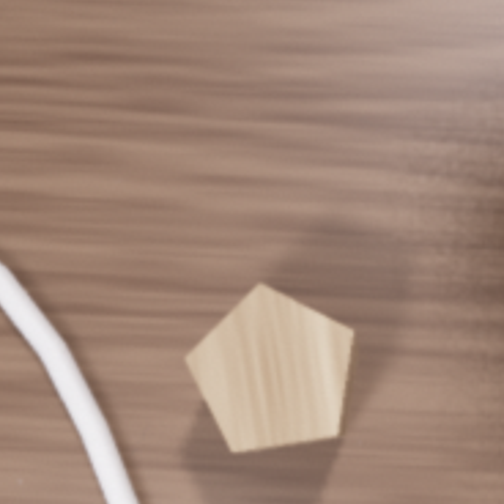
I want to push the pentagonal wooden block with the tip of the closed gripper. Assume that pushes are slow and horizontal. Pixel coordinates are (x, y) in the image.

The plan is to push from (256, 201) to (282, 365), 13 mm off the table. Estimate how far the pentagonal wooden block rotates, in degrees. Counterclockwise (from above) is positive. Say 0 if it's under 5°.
0
